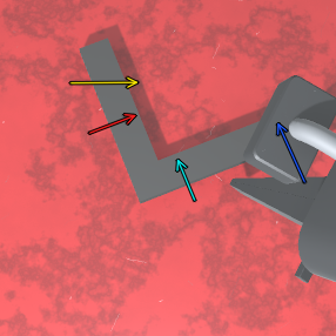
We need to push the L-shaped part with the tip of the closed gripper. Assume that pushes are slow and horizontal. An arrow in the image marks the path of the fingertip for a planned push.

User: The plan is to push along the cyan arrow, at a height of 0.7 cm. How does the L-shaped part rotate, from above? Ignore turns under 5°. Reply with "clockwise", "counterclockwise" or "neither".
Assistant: neither
